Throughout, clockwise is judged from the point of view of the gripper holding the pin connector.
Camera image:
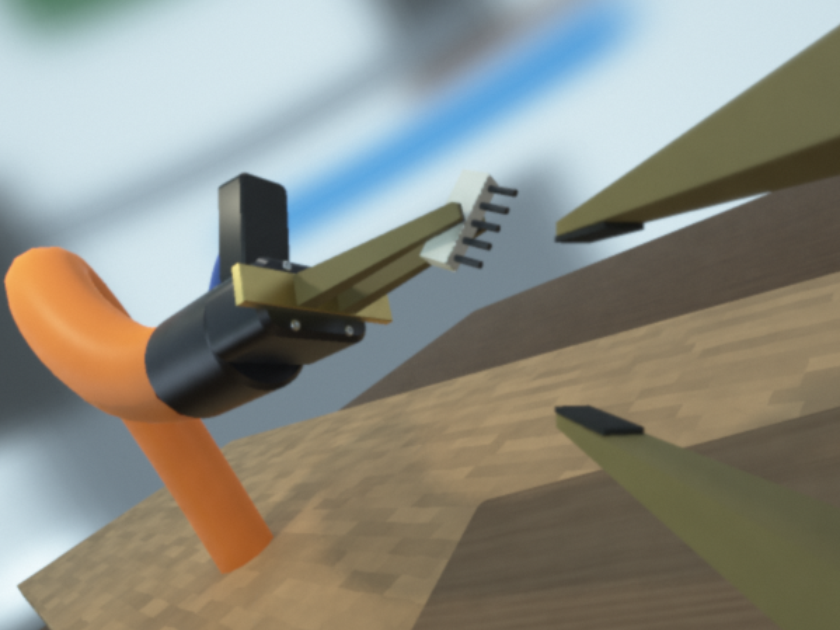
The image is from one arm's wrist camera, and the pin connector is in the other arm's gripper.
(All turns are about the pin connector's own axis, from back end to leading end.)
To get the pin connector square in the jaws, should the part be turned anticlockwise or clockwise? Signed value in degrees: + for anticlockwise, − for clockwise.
-16
